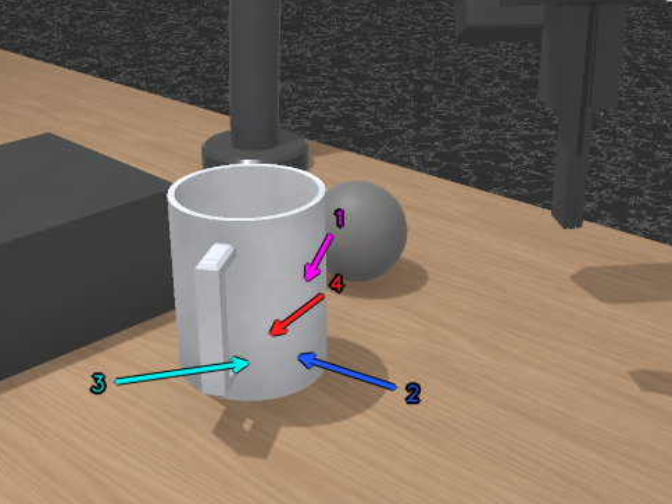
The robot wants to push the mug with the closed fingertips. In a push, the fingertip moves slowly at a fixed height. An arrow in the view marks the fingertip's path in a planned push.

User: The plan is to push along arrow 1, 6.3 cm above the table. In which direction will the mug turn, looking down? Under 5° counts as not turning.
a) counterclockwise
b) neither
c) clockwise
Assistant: c
